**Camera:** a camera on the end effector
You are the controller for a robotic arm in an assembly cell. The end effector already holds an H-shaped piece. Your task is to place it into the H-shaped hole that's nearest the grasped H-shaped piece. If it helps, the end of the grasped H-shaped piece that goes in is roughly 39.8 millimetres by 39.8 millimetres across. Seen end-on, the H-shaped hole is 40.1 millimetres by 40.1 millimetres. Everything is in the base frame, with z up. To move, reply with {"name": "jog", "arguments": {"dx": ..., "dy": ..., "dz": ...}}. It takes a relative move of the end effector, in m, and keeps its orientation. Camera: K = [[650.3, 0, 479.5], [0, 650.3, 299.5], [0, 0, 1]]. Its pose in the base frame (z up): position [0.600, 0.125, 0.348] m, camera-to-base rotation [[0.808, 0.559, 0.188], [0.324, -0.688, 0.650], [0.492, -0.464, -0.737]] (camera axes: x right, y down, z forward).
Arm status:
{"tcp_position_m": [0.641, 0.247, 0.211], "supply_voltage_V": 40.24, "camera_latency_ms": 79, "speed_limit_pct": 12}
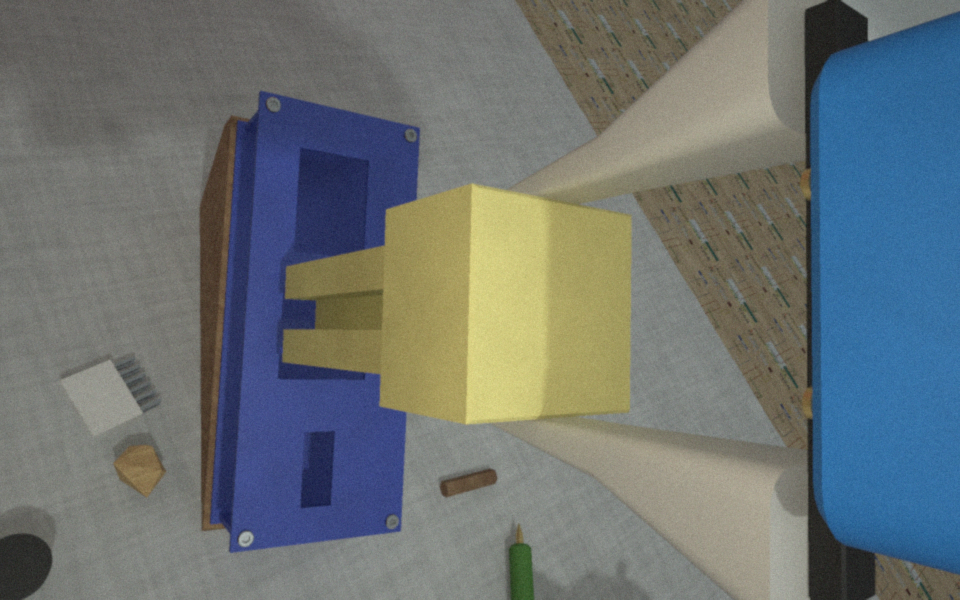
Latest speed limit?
12%
